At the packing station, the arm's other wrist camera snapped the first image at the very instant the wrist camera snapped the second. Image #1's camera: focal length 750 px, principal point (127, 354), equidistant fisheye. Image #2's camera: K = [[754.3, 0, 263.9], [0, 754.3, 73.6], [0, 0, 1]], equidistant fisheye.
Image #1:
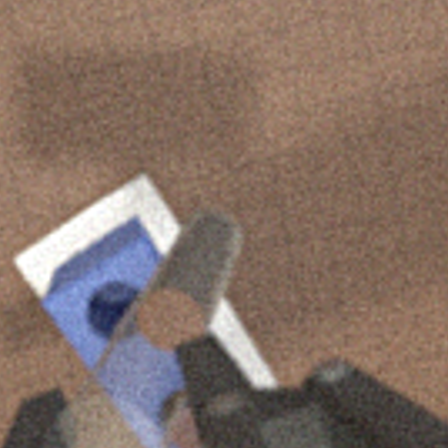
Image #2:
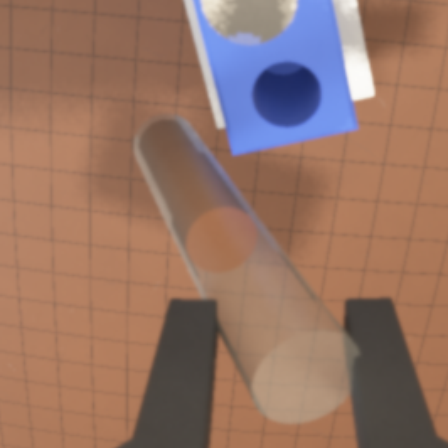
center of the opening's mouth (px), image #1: (117, 311)
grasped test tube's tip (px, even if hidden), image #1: (211, 235)
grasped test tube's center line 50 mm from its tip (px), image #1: (182, 296)
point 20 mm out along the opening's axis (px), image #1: (118, 329)
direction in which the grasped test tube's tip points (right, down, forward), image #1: [0.25, -0.45, 0.86]
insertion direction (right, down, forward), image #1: [-0.03, -0.32, 0.95]
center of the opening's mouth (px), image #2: (286, 95)
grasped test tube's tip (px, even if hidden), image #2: (164, 143)
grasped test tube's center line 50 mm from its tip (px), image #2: (205, 212)
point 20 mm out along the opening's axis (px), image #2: (289, 119)
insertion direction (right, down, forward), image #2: [0.00, -0.30, 0.95]
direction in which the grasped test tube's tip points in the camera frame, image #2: [-0.31, -0.24, 0.92]
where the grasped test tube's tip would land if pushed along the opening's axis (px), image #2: (166, 137)
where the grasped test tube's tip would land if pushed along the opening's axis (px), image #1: (209, 233)

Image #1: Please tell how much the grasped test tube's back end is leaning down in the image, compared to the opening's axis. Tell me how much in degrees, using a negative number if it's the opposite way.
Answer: 9

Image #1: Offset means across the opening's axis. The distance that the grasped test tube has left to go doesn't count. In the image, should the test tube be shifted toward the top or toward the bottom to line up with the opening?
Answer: Toward the bottom

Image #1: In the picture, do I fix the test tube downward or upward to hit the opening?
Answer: Fix it downward in the picture.

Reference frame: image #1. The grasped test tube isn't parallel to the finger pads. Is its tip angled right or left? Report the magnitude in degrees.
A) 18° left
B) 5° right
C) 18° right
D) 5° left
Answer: C

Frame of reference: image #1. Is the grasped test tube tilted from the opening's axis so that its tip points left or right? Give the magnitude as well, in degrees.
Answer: right, 16°

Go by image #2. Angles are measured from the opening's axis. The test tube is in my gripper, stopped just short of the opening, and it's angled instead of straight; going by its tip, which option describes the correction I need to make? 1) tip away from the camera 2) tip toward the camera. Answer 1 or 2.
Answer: 2

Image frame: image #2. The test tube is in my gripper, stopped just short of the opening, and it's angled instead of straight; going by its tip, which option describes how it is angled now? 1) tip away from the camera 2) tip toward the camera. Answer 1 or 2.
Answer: 1
